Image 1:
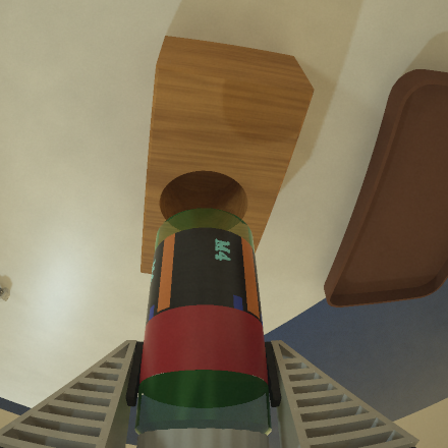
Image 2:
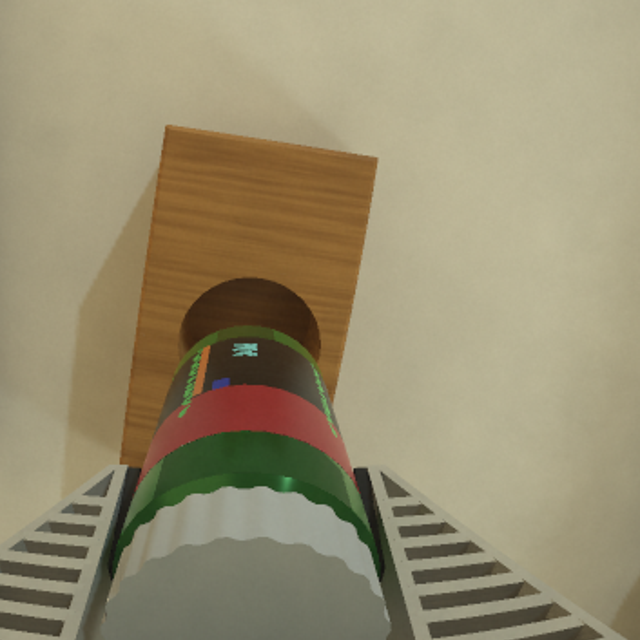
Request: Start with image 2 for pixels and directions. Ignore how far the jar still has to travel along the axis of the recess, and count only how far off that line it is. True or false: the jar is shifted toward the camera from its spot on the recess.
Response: False
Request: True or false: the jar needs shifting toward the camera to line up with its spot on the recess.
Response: True
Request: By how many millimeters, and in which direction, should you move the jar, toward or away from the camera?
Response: 5.2 mm toward the camera
